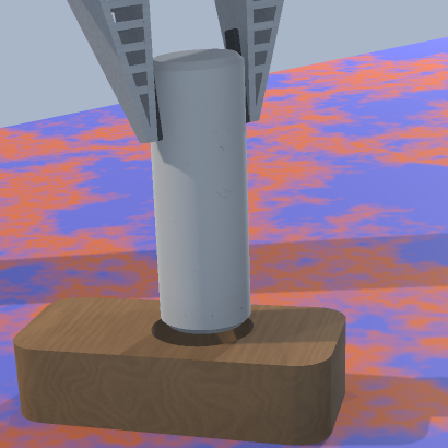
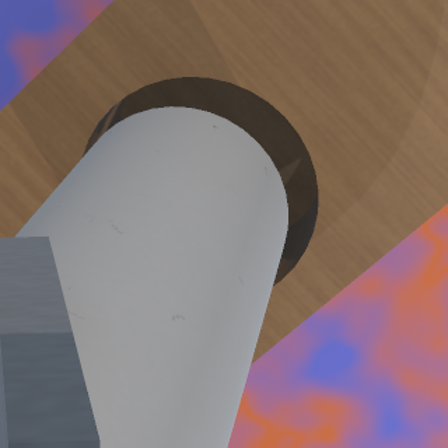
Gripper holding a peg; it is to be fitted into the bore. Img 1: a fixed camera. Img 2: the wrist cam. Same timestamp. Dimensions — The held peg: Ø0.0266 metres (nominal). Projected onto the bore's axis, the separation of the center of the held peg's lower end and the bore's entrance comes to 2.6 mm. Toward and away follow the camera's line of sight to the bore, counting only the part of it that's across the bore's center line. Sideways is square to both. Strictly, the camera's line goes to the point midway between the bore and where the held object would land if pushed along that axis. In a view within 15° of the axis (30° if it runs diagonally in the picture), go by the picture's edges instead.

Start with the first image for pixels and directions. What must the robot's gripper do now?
It's lined up and straight, so guide it straight in.
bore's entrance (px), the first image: (201, 327)
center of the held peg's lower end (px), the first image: (205, 319)
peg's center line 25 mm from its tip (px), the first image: (202, 239)
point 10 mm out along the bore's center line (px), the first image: (200, 295)
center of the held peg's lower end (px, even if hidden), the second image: (182, 206)
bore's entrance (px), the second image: (197, 194)
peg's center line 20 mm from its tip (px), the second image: (148, 270)
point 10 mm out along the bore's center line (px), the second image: (182, 223)
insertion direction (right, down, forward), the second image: [0.14, -0.24, 0.96]
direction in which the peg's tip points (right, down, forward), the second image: [0.14, -0.24, 0.96]
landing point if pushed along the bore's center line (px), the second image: (186, 199)
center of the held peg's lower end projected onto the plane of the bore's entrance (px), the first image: (206, 328)
